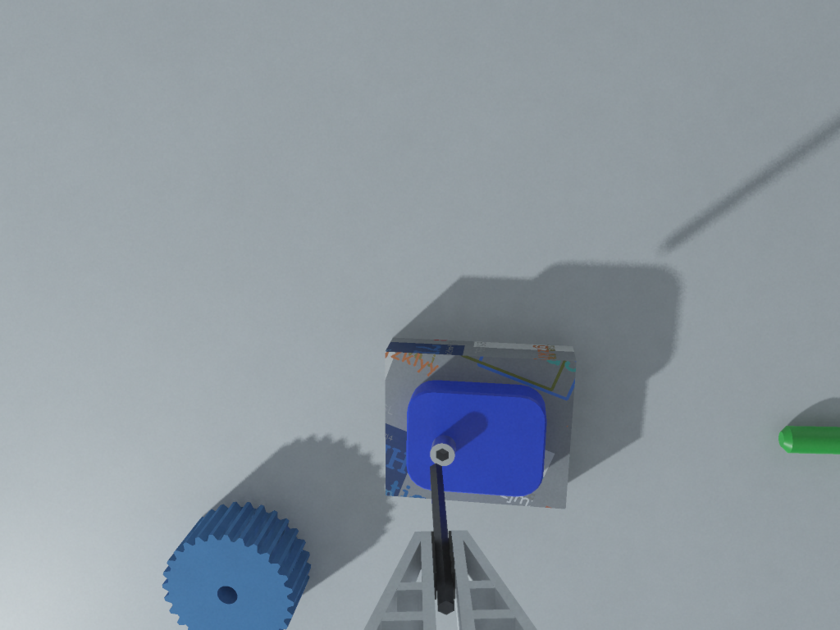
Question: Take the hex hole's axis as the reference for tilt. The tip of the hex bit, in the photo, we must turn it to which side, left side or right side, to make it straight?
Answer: right
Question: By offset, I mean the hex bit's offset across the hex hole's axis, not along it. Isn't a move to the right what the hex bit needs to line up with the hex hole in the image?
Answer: Yes
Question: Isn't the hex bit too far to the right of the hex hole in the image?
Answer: No
